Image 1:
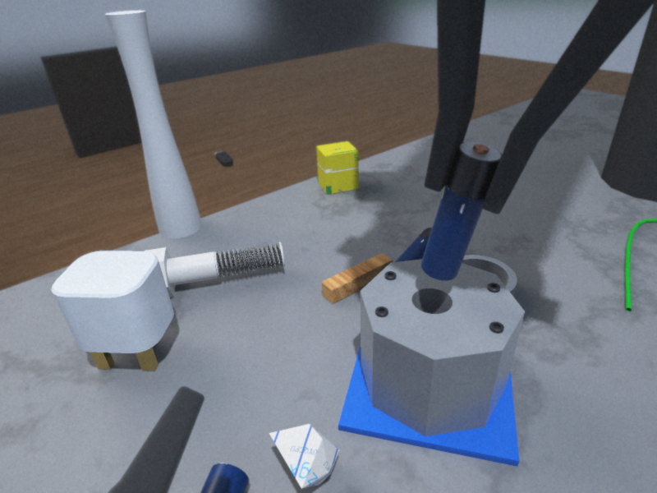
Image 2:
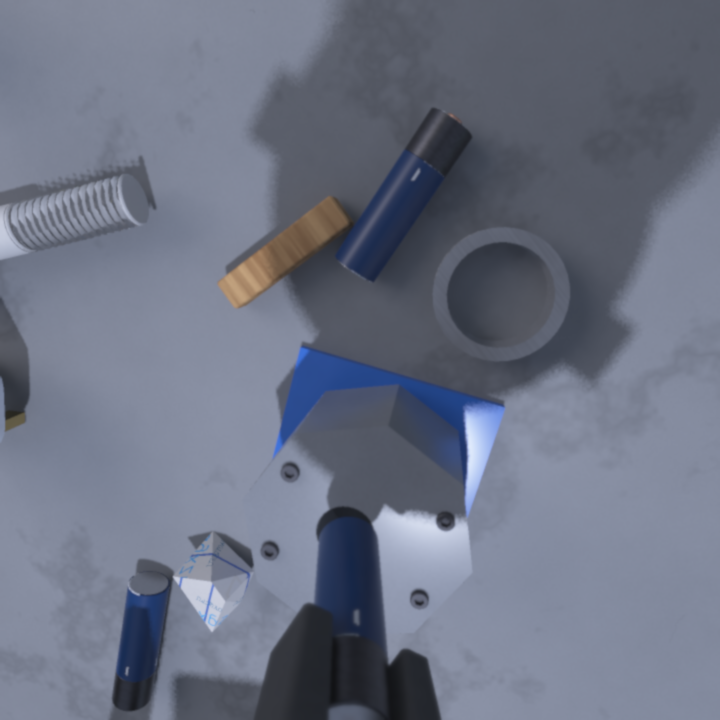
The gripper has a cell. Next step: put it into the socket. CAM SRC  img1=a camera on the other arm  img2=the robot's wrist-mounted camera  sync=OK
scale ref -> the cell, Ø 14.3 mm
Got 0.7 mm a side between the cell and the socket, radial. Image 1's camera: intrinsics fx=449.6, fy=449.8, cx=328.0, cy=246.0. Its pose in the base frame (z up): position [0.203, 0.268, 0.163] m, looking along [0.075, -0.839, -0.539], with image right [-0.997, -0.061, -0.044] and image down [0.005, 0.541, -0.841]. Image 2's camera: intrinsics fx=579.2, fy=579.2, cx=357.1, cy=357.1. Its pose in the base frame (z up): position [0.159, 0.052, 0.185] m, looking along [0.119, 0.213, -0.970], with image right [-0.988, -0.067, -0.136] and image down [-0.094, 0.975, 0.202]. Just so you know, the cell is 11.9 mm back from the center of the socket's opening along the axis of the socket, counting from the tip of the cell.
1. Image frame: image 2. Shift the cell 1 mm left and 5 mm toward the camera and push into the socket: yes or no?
No. That move goes the wrong way. Tilt the cell's back end 10° left and 4° toward the camera, pivoting on its tip. Move the cell 1 mm left and 5 mm away from the camera. Then push it straight in.
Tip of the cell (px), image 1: (439, 268)
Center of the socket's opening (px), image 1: (432, 300)
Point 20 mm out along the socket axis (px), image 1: (436, 258)
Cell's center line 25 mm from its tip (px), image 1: (457, 215)
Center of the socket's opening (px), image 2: (345, 534)
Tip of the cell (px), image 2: (348, 541)
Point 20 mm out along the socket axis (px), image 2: (331, 577)
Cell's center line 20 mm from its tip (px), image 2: (348, 601)
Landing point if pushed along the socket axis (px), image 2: (355, 518)
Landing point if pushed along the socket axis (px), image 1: (436, 292)
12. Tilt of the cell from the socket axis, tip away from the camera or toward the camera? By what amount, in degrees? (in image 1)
Away, 4°
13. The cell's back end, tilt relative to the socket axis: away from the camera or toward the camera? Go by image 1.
Toward
